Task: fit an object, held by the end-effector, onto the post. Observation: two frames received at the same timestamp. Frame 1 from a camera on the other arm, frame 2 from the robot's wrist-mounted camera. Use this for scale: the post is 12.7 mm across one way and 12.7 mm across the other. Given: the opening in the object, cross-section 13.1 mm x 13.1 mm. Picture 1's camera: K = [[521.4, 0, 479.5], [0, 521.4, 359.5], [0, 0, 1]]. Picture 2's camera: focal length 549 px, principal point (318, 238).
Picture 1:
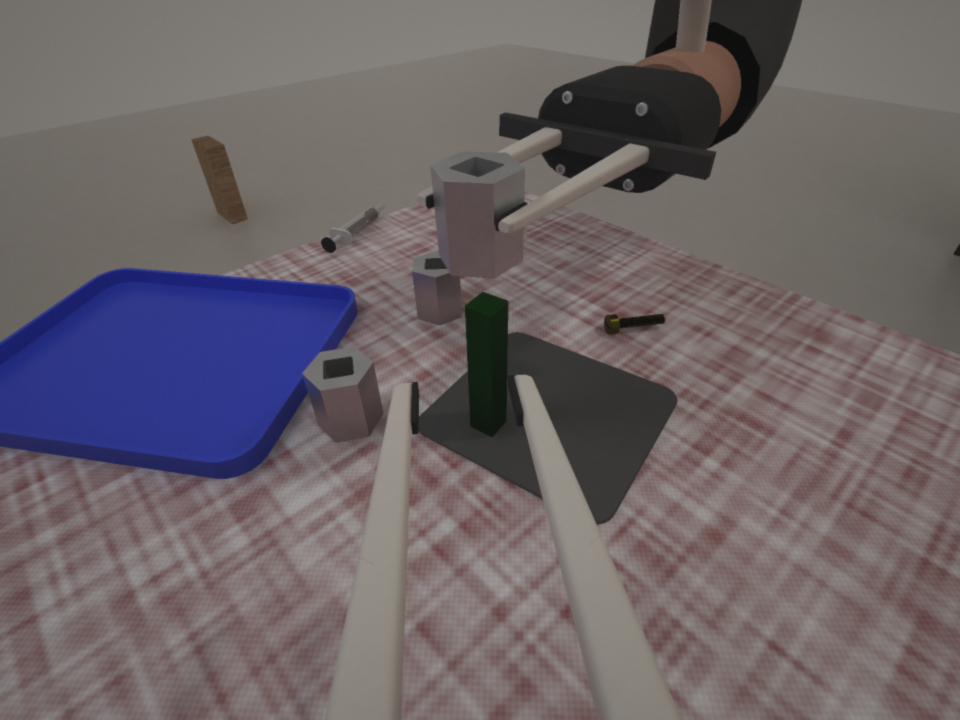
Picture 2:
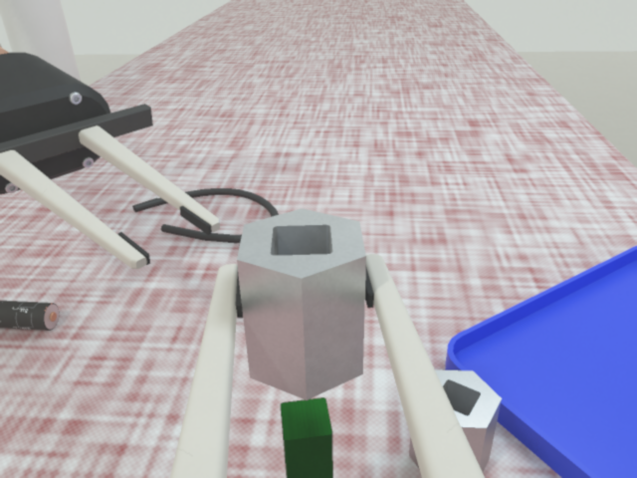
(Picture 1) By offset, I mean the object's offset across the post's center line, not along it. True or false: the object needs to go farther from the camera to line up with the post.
True
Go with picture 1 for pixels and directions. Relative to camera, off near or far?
Near
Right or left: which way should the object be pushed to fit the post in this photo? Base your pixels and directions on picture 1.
It should be pushed to the right.
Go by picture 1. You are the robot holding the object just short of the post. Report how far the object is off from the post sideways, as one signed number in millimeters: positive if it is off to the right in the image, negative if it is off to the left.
-2.0 mm
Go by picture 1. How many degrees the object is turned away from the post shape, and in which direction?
7° clockwise
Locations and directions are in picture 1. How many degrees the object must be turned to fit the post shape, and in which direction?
7° counterclockwise
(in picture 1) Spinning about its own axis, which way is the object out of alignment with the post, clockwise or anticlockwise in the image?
It's out clockwise.
